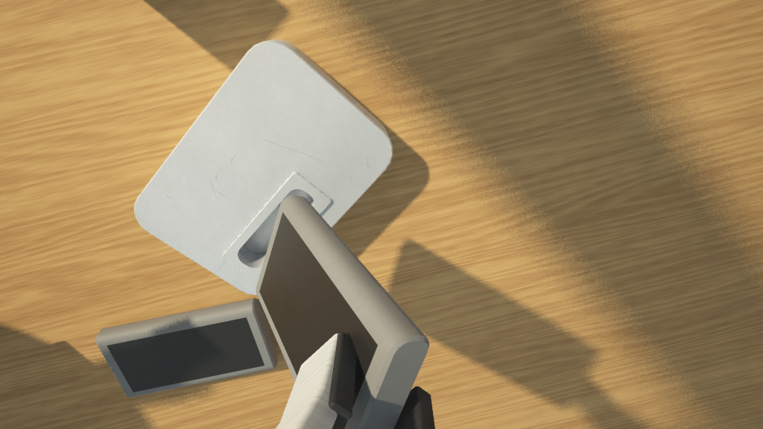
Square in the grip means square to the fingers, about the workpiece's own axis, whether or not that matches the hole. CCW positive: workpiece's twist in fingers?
+25°

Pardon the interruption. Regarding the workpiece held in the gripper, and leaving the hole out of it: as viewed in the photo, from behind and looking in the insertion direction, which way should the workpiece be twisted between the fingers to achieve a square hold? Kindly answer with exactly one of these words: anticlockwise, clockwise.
clockwise

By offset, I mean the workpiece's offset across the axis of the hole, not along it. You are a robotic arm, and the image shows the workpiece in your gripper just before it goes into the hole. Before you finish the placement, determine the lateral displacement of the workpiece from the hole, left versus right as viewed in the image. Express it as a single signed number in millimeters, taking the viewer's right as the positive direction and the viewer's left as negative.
+4.4 mm

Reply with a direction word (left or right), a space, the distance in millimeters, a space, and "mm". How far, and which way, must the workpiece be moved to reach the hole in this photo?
left 4.4 mm

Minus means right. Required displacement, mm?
4.4 mm

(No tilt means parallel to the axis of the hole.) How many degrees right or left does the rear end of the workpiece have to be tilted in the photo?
23° left.

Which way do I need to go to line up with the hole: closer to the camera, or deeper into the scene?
Deeper into the scene.

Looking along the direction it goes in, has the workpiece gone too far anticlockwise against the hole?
Yes

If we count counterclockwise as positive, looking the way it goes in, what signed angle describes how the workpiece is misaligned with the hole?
22°

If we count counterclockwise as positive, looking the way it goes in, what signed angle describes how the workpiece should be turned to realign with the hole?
-22°
